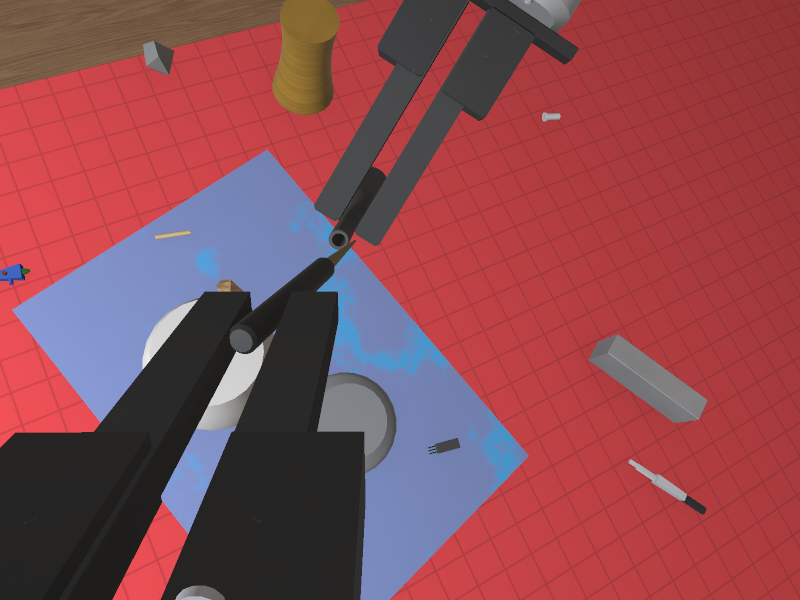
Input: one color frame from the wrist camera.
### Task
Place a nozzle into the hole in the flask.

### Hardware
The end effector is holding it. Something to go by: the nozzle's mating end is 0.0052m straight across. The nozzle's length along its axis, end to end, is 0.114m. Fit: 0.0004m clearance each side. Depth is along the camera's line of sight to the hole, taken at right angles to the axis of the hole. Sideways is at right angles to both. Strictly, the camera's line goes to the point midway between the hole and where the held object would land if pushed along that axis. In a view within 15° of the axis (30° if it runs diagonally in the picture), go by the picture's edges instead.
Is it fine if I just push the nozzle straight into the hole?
Not yet. Tilt the nozzle's back end 7.8° right, pivoting on its tip. Move the nozzle 6 mm left and 4 mm to the far side. Then slide it straight in.

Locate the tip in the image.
(354, 240)

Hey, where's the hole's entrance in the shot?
(338, 240)

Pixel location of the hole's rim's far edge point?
(335, 245)

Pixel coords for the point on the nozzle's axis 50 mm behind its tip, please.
(318, 272)

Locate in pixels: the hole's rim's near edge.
(341, 234)

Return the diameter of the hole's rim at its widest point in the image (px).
14 px

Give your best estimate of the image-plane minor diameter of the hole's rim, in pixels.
13 px

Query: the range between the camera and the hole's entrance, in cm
26.5 cm

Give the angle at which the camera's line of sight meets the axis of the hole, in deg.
17.8°

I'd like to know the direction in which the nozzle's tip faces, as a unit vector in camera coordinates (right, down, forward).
[0.20, -0.32, 0.93]

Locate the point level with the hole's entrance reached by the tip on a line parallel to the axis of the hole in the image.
(355, 239)

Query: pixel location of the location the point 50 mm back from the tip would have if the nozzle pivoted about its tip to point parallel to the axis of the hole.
(337, 278)
